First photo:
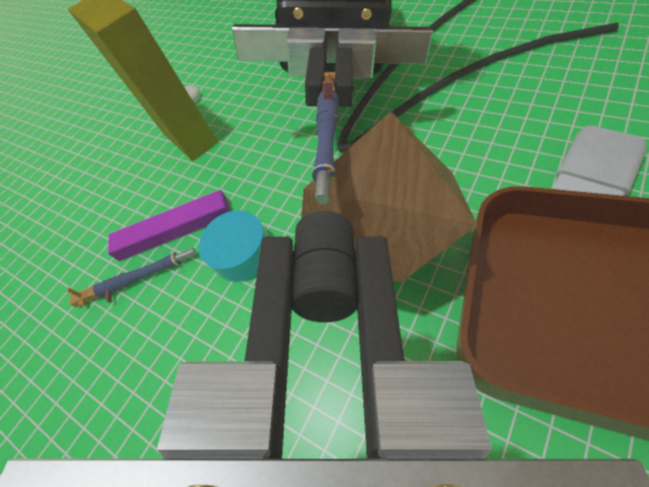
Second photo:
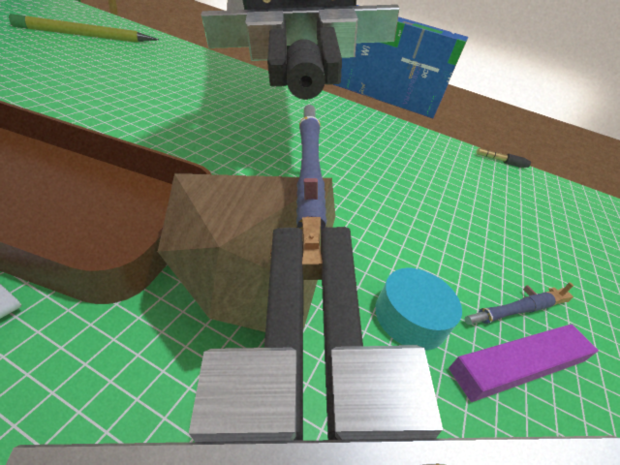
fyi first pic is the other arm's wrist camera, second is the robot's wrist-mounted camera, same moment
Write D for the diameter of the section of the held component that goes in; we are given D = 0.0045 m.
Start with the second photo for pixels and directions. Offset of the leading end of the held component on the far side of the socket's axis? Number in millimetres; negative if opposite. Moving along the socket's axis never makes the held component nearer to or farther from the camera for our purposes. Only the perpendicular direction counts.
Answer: 3.2
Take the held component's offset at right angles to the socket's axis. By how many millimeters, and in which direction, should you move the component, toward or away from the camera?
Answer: 3.2 mm toward the camera
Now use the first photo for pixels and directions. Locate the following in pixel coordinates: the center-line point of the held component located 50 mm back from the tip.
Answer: (327, 113)
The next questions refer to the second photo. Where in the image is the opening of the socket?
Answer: (306, 81)
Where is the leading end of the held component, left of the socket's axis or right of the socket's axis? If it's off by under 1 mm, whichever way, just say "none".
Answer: none
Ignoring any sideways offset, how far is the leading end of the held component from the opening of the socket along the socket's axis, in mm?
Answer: 16.5 mm
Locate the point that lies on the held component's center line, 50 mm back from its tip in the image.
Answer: (311, 197)
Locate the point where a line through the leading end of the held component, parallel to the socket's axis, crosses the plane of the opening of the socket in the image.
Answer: (307, 88)
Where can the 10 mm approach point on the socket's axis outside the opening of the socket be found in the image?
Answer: (307, 93)
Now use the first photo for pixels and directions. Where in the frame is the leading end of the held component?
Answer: (322, 199)
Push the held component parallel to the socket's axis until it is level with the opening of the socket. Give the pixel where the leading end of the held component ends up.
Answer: (322, 239)
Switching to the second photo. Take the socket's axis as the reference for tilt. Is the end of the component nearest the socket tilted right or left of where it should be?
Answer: right
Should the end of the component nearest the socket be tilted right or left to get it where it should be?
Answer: left
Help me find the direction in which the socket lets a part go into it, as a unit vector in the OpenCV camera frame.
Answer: [-0.05, -0.76, 0.65]
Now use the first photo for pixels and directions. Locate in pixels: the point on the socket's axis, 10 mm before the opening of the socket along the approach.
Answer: (324, 206)
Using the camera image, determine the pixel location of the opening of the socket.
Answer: (324, 231)
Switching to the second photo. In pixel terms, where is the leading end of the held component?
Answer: (309, 109)
